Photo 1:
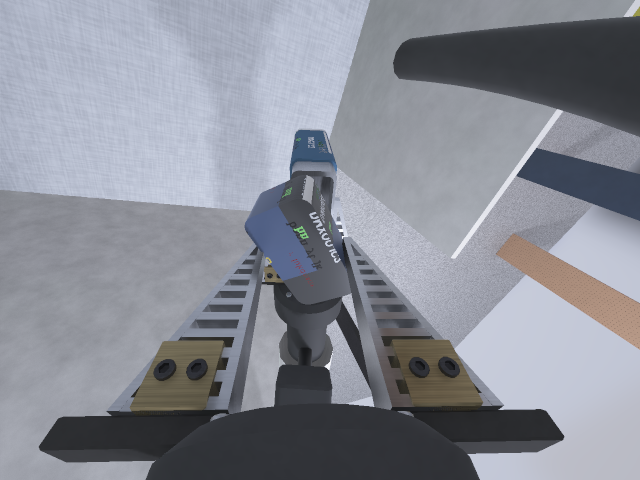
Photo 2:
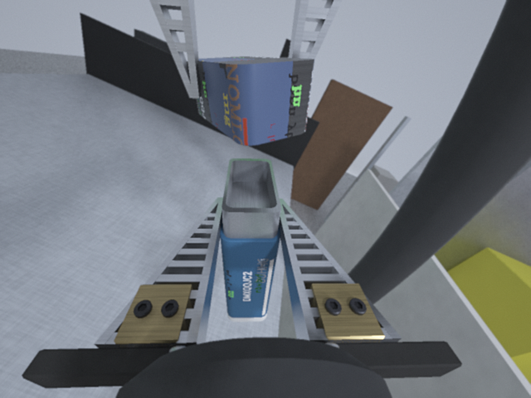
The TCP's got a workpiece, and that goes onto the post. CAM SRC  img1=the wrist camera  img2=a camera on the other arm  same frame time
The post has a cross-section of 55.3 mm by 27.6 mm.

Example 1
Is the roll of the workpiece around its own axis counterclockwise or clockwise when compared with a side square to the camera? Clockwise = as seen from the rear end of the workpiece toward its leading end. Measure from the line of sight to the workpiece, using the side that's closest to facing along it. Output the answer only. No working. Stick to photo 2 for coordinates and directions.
counterclockwise
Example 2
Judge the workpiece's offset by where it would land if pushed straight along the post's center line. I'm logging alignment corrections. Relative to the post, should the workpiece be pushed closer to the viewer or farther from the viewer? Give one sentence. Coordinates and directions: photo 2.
It should be pushed closer to the viewer.
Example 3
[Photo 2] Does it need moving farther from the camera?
No.
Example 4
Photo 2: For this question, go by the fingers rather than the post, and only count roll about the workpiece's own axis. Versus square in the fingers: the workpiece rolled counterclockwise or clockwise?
counterclockwise
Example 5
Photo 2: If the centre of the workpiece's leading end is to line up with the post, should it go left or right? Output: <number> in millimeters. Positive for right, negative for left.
+3.7
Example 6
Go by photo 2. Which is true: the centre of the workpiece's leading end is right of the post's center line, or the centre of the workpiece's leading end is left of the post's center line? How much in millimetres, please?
left, 3.7 mm
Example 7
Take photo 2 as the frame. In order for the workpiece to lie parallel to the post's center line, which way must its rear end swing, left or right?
right
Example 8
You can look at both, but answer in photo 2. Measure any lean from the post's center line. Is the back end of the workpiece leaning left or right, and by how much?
Left, 4°
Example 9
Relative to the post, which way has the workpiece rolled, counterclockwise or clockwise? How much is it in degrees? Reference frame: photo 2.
counterclockwise, 27 degrees
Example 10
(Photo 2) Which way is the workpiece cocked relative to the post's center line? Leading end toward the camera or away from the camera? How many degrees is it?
away, 1 degree
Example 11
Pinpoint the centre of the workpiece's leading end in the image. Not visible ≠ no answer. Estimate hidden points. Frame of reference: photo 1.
(307,230)
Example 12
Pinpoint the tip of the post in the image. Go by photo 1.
(312,211)
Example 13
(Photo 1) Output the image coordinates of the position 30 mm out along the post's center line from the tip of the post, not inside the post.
(313,238)
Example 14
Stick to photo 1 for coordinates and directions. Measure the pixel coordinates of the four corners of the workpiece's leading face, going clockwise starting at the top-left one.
(253,196), (310,170), (353,260), (305,274)
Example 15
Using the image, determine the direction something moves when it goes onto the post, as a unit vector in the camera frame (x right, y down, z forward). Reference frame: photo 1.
[0.00, -0.59, 0.81]
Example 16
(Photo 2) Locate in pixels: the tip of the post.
(250,180)
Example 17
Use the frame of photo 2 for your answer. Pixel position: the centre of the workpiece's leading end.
(245,120)
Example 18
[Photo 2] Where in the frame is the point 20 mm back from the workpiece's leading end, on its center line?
(242,72)
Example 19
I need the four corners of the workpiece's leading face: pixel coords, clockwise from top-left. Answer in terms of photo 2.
(196,112), (246,104), (311,131), (243,148)
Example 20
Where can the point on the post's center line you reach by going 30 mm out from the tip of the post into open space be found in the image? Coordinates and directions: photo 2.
(252,125)
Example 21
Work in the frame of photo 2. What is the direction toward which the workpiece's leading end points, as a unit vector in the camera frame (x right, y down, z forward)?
[0.03, 0.79, 0.61]
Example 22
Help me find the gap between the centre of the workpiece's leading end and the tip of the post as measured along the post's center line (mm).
30.4 mm
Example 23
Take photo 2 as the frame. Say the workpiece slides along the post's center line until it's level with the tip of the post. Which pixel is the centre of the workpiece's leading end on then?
(244,175)
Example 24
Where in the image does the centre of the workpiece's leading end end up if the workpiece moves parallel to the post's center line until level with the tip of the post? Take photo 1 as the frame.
(307,204)
